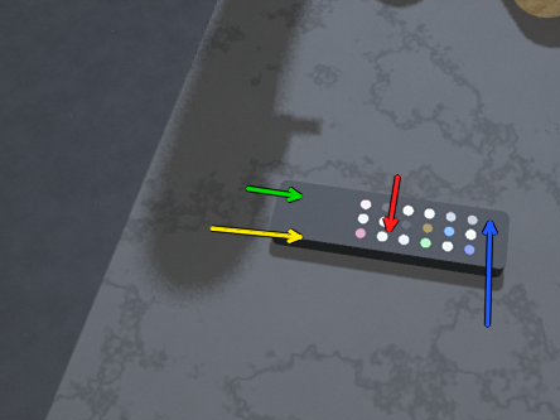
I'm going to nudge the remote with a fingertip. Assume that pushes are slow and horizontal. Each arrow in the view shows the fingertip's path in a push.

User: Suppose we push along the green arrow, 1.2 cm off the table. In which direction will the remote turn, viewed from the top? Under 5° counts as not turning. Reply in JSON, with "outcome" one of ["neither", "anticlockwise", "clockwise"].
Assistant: {"outcome": "neither"}
